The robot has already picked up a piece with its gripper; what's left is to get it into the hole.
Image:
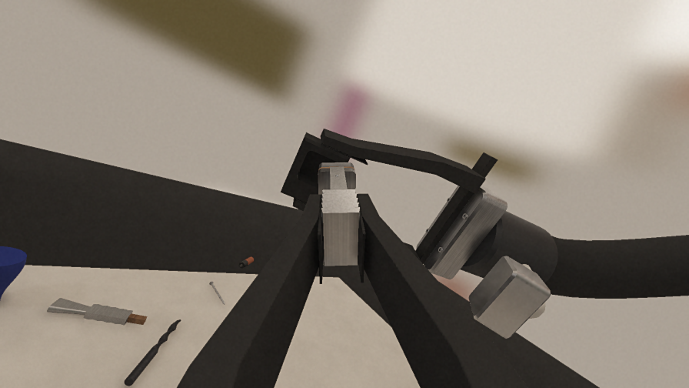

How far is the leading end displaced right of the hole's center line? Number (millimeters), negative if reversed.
12
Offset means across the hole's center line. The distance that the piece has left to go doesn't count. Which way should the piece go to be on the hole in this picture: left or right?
left
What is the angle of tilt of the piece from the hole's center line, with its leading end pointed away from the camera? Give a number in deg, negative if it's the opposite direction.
0
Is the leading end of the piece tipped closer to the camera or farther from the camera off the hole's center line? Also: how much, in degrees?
0°
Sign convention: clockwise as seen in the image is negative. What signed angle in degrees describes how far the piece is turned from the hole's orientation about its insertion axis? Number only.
26
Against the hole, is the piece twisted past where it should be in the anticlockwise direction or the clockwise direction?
anticlockwise
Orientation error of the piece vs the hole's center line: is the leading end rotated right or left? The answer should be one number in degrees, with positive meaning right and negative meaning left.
0
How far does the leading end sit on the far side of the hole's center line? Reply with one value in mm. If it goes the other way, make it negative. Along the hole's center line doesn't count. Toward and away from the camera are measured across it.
2
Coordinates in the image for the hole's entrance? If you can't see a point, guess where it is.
(317, 171)
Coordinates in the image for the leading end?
(336, 178)
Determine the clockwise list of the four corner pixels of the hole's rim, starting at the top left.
(308, 149), (340, 163), (326, 191), (295, 178)
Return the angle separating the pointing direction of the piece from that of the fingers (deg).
1
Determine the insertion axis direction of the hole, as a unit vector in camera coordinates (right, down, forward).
[-0.05, -0.40, 0.91]
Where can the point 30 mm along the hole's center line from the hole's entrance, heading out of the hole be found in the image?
(315, 188)
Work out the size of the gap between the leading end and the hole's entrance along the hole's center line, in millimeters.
9
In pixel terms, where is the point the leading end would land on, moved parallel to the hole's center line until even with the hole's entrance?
(335, 173)
